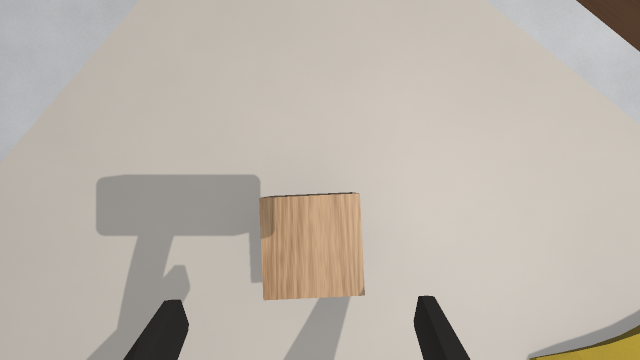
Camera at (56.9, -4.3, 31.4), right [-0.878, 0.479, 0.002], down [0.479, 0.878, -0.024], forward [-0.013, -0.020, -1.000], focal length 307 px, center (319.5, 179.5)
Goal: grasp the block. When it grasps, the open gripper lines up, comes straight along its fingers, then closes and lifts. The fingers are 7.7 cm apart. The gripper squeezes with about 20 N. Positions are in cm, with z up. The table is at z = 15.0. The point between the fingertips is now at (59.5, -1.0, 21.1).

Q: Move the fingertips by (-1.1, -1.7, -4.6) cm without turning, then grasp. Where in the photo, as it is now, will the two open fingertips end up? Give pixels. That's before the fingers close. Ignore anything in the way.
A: (229, 231) and (388, 229)

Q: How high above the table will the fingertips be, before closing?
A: 1.5 cm

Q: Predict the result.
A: It's held firmly, and lifts cleanly.

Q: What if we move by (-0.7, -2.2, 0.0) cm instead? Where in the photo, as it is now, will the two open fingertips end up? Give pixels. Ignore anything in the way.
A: (172, 242) and (402, 239)

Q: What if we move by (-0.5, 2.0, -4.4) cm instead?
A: (255, 306) and (416, 304)

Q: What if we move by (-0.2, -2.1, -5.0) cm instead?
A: (212, 232) and (367, 229)
